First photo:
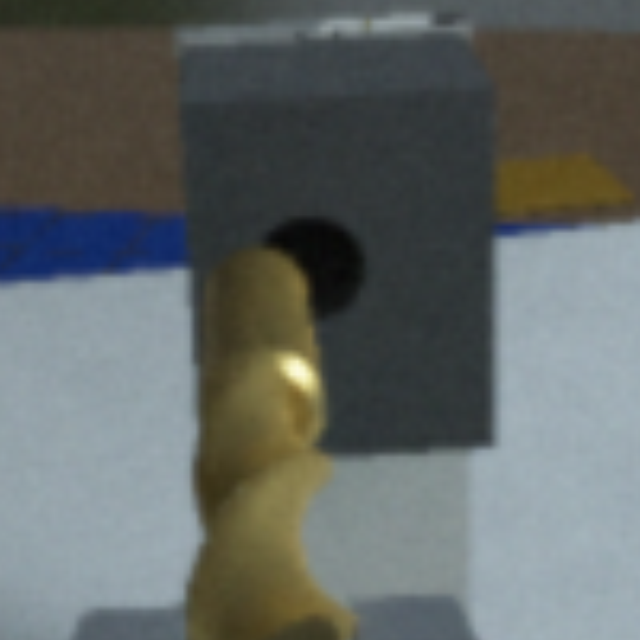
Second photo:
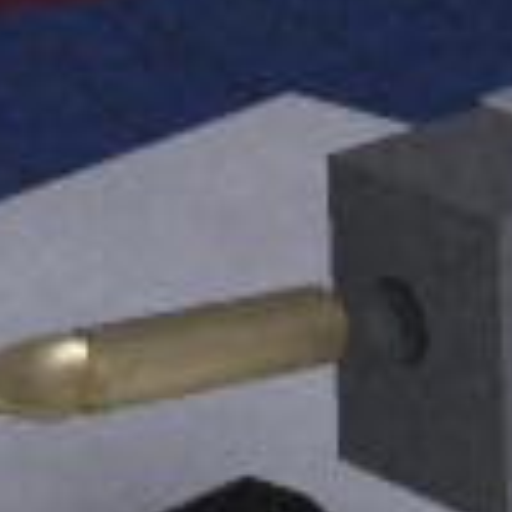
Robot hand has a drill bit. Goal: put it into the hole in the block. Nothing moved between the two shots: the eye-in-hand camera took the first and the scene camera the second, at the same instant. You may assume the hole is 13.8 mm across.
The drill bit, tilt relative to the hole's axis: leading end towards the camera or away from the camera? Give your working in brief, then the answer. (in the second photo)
Leading end at (326, 323)
50 mm back along its center line: (41, 380)
If it were straight, that would be at (41, 418)
The difference has a component of 10.2 px towards the camera
At about 3.8 px/mm, that's 10.2 / 3.8 = 2.7 mm
Its back end leans asin(2.7 / 50) = 3° that way, so its leading end points away from the camera
So: Away
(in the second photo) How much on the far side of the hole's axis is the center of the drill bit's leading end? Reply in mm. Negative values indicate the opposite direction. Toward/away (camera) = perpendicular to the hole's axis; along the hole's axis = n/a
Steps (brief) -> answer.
The second photo: leading end at (326, 323), hole at (396, 322)
The first photo: leading end at (254, 294), hole at (309, 269)
Let g be the gap along the axis, d the offset away from the second photo's camera, and s the offset downward in the second photo
s ≈ -3.0 mm
In the second photo it looks 9.6 mm out along the axis: 0.81 g + 0.58 d = 9.6
In the first photo it looks -6.7 mm across the axis (right is positive): -0.93 d + 0.37 s = -6.7
Solving: g = 7.5 mm, d = 6.0 mm
So: 6.0
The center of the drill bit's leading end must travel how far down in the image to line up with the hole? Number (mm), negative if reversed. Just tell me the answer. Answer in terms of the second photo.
3.0
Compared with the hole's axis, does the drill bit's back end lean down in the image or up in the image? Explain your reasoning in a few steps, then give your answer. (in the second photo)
Leading end at (326, 323)
50 mm back along its center line: (41, 380)
If it were straight, that would be at (41, 418)
The difference has a component of 36.5 px up in the image
At about 7.33 px/mm, that's 36.5 / 7.33 = 5.0 mm
Its back end leans asin(5.0 / 50) = 6° that way, so its leading end points down in the image
So: Up
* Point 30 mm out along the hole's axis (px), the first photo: (322, 368)
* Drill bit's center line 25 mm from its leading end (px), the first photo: (257, 355)
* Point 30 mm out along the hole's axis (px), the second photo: (230, 378)
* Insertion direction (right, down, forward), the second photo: [0.79, -0.24, 0.56]
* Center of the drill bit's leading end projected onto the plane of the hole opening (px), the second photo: (366, 309)
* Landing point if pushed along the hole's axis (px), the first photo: (253, 272)
